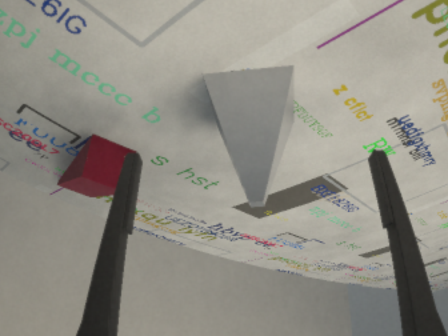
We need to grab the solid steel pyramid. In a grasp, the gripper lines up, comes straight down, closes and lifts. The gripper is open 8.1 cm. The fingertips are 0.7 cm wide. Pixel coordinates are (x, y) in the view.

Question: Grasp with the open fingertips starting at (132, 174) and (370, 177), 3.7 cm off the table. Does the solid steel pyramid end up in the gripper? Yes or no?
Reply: Yes
